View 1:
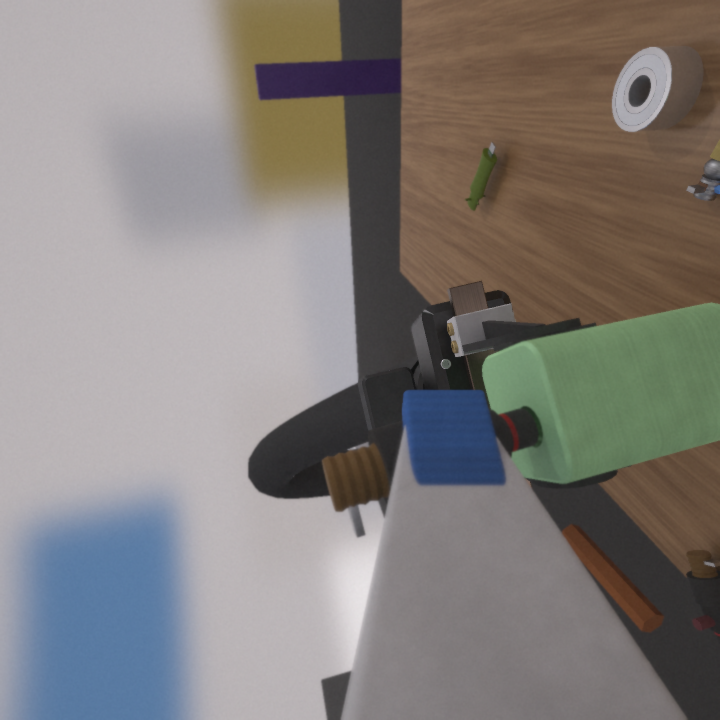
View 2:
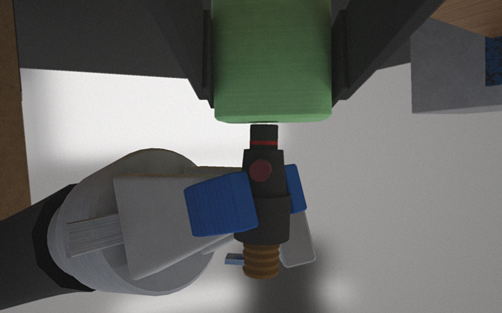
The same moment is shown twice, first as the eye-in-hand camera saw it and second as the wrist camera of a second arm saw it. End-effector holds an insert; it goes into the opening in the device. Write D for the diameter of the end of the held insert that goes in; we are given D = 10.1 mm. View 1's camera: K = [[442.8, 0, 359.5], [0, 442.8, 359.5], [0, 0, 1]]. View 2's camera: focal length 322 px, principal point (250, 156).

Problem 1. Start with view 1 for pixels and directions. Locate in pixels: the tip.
(527, 426)
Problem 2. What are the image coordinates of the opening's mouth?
(529, 426)
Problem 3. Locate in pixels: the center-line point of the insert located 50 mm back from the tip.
(342, 481)
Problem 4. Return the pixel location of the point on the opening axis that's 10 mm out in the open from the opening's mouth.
(495, 435)
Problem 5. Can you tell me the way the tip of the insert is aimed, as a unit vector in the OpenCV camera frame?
[0.95, -0.24, 0.18]
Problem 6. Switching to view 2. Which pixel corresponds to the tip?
(264, 124)
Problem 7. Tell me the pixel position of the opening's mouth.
(263, 121)
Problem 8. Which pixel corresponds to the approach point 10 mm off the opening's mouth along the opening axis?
(263, 150)
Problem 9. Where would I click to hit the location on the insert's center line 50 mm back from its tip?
(260, 262)
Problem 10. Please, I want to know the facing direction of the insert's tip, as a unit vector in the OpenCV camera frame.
[0.02, -1.00, -0.05]
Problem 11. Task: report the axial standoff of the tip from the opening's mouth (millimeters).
1 mm
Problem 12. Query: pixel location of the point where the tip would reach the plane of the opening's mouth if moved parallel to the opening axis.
(264, 121)
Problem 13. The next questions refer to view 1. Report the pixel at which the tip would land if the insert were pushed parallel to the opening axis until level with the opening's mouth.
(530, 425)
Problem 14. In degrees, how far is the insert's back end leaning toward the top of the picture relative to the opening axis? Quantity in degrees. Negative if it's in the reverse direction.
-2
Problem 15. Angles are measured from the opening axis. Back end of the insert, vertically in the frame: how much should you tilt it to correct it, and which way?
2°, up
